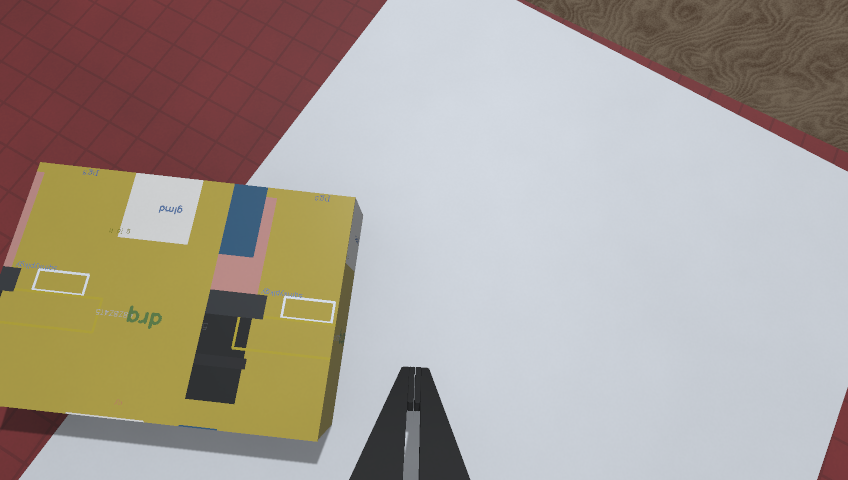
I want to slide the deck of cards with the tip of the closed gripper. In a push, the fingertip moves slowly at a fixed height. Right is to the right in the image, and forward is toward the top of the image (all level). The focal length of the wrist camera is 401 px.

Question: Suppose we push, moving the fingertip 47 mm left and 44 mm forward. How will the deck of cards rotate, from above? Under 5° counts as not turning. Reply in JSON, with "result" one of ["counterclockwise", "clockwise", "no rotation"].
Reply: {"result": "counterclockwise"}

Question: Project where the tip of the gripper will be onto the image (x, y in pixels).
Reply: (276, 233)
